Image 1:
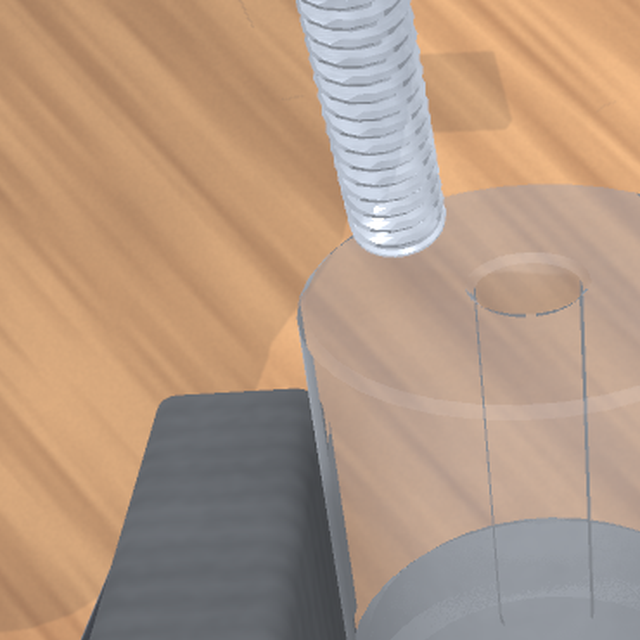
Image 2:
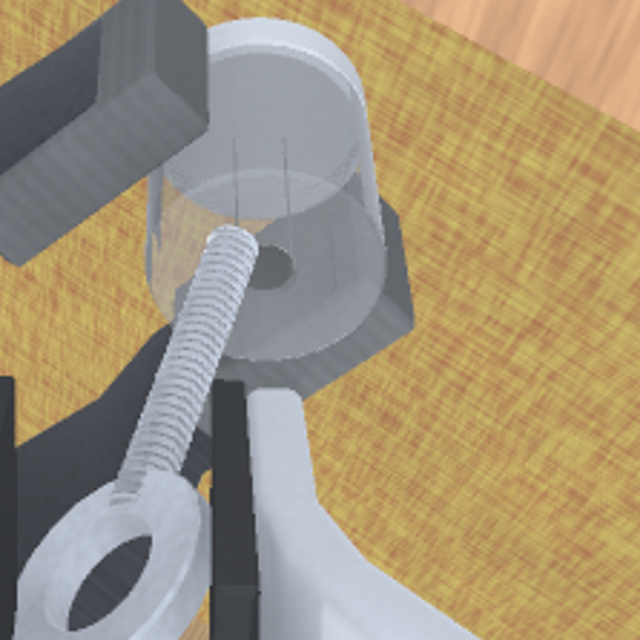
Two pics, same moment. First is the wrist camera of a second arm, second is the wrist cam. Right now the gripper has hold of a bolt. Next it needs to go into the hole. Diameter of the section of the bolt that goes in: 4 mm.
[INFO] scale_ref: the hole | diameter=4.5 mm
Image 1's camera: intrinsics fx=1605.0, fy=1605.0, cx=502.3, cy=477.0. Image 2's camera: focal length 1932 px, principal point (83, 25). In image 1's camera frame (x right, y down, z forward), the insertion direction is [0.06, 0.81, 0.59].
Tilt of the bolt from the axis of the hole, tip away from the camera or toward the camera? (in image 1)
Away
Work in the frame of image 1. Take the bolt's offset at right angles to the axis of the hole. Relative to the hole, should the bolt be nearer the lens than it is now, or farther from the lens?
Nearer
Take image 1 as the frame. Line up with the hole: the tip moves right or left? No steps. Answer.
Right
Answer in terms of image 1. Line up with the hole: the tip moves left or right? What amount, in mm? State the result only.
Right, 5 mm
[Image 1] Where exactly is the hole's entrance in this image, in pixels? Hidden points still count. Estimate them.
(527, 282)
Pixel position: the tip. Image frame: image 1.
(398, 223)
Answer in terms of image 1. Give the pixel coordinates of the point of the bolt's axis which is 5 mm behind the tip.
(380, 133)
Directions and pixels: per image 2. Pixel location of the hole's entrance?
(265, 270)
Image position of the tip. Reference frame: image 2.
(234, 241)
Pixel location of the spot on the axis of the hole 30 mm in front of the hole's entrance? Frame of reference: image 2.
(279, 555)
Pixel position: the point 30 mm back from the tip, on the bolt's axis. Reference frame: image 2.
(111, 574)
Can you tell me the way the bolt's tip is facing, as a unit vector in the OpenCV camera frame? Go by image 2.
[0.32, -0.65, 0.69]
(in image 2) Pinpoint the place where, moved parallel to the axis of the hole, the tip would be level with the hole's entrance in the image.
(234, 223)
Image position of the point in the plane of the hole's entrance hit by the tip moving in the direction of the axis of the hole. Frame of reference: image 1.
(404, 276)
